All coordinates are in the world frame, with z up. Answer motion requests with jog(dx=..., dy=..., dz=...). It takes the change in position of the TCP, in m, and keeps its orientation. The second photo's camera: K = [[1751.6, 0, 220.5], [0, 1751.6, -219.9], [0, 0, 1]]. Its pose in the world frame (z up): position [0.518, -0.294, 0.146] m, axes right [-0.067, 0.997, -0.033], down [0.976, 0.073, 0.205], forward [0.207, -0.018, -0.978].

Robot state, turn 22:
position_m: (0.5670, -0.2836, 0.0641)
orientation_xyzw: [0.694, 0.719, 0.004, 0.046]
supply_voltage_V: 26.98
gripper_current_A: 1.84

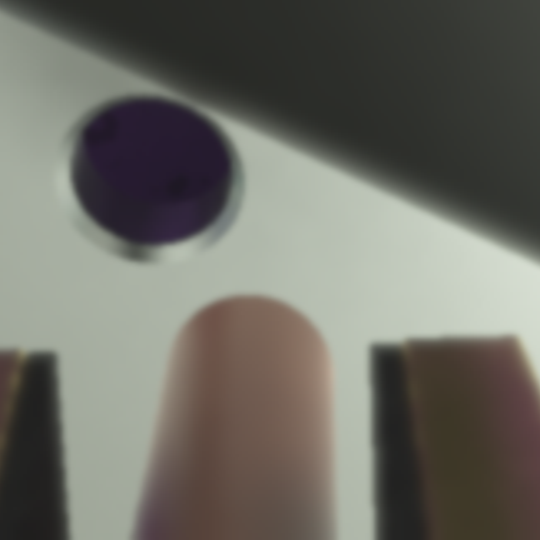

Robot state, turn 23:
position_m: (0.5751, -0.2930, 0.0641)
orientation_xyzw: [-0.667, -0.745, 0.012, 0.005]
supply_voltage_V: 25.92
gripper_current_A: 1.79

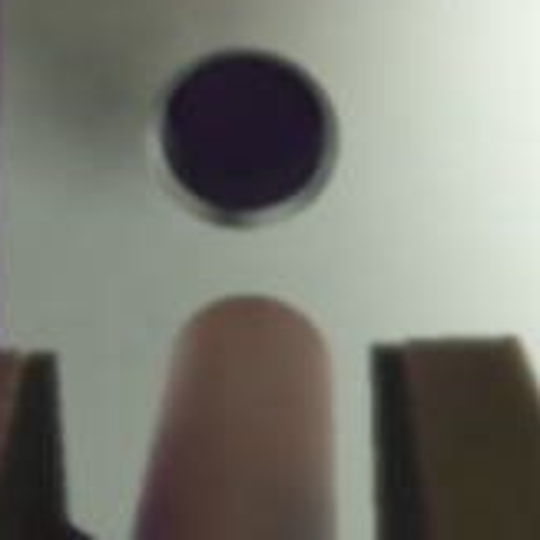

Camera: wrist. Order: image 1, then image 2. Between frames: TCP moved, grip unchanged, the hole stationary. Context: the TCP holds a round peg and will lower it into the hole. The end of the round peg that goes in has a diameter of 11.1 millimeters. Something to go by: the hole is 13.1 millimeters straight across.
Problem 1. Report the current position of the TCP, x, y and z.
(0.5751, -0.2930, 0.0641)
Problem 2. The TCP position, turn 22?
(0.5670, -0.2836, 0.0641)
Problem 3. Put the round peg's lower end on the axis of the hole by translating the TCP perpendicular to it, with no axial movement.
jog(dx=-0.0066, dy=-0.0014, dz=0.0000)
